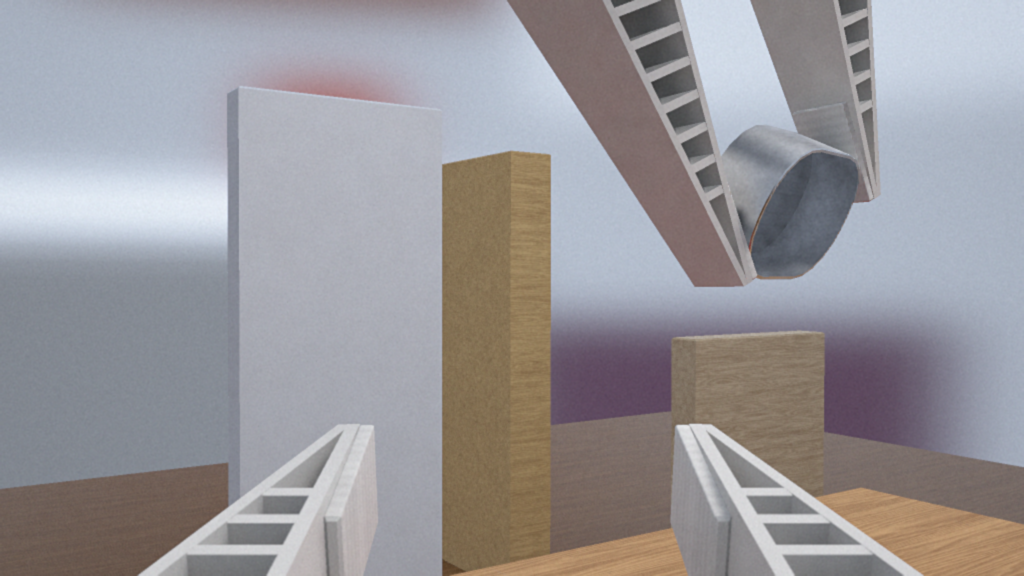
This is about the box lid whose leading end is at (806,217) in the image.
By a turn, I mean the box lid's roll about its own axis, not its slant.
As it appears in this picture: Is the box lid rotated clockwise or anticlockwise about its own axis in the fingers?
clockwise
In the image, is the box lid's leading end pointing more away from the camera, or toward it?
toward
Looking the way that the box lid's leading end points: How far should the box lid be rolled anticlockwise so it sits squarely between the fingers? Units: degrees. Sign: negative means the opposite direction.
-28
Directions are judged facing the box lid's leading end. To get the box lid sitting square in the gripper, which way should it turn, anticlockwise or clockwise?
anticlockwise
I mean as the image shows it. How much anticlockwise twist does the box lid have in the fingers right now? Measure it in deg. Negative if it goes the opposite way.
-28
